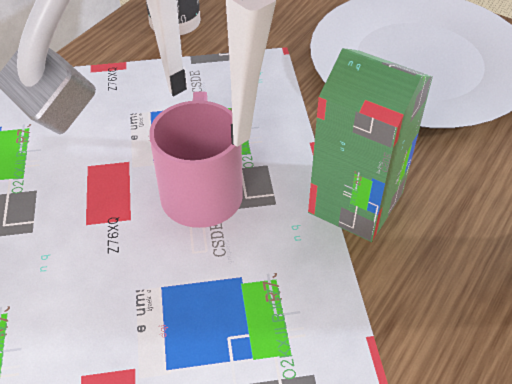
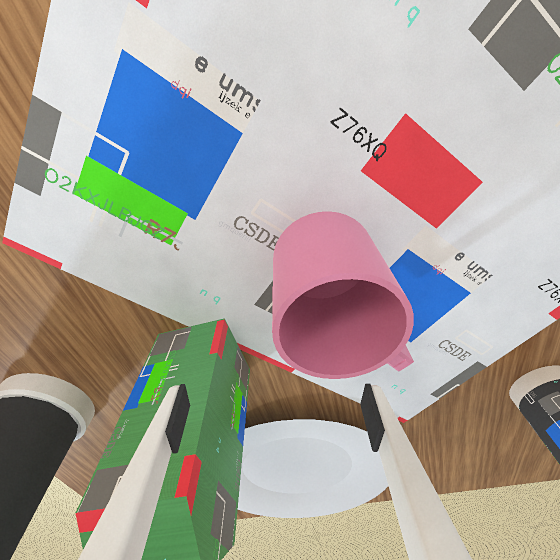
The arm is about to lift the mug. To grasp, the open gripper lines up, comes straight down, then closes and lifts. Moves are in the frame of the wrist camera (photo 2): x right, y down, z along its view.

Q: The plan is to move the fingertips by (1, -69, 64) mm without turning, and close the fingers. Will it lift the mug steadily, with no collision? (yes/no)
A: no
